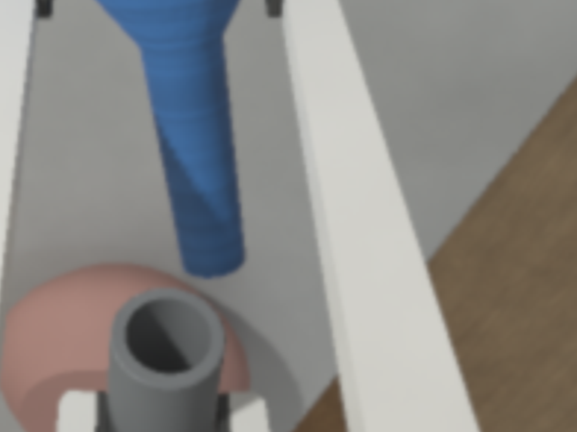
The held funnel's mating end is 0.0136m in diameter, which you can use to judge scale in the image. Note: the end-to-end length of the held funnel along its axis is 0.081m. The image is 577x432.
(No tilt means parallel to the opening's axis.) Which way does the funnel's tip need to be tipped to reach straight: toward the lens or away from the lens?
Away from the lens, by 20°.
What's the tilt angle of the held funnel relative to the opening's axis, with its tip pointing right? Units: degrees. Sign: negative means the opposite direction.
14
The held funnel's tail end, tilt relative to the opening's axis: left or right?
left
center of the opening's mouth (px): [168, 335]
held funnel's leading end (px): [213, 260]
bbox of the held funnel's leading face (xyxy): [182, 243, 245, 278]
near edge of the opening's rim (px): [163, 373]
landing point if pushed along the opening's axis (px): [202, 341]
